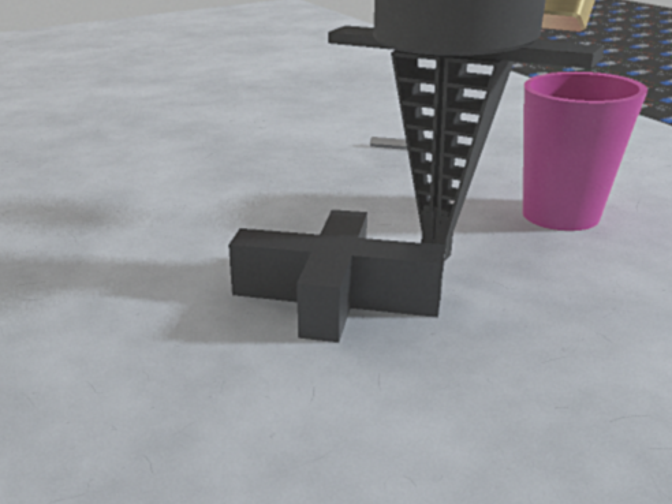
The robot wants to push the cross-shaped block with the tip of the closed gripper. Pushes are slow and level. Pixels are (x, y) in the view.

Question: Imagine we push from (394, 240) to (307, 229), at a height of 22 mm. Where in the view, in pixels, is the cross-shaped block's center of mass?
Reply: (335, 271)

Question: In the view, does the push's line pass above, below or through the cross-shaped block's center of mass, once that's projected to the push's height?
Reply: Above it

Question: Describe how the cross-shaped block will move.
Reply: It slides, and turns counterclockwise by about 40° (seen from above).
